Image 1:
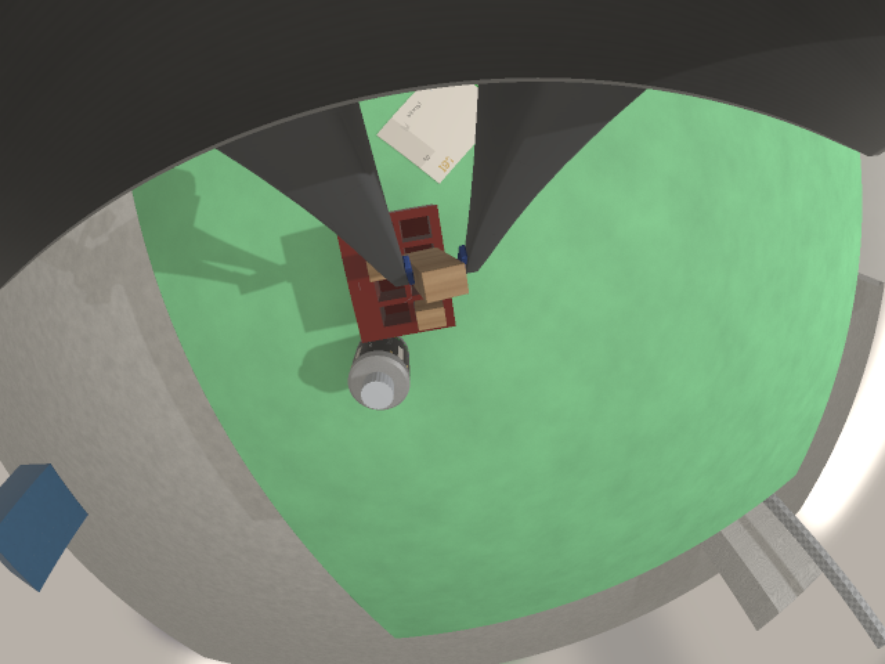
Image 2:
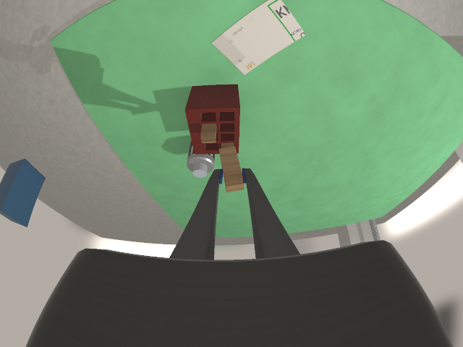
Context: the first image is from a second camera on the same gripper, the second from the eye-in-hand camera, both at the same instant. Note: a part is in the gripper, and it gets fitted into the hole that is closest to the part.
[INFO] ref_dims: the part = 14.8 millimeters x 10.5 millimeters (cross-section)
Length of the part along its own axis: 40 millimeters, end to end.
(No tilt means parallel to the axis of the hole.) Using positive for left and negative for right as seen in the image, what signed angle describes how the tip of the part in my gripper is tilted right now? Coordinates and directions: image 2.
9°

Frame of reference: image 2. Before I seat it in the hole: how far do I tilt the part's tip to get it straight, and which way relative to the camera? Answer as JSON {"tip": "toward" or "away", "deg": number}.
{"tip": "away", "deg": 2}

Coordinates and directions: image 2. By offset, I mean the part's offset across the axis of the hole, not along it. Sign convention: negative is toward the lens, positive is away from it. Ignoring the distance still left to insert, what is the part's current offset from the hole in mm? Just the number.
-3.3
